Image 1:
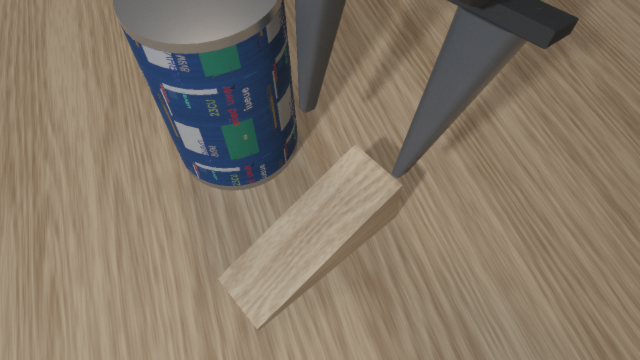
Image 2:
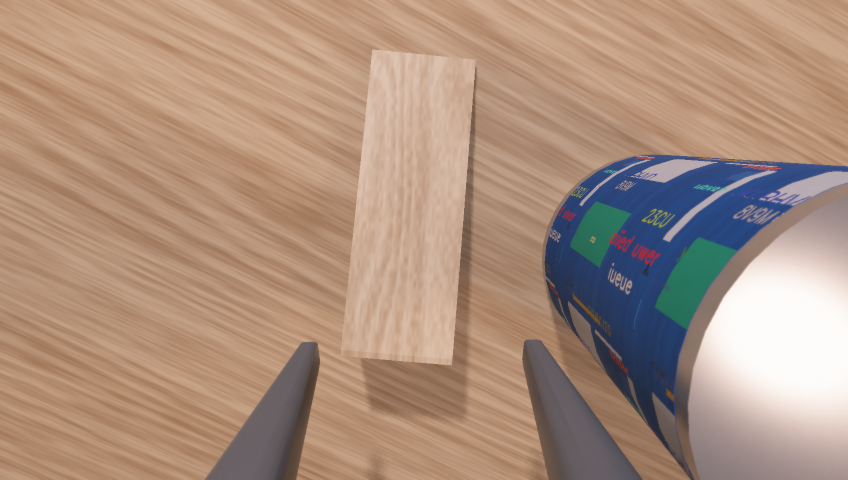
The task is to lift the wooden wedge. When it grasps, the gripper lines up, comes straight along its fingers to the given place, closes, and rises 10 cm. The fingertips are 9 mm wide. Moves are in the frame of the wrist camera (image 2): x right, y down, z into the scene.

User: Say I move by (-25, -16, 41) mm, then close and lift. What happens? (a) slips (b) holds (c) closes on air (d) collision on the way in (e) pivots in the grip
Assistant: d
